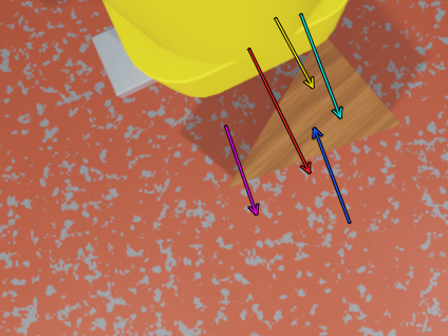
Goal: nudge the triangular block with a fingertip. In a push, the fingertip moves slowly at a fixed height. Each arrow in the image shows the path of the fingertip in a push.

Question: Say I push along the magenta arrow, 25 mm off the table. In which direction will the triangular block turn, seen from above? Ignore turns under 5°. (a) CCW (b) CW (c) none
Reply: a
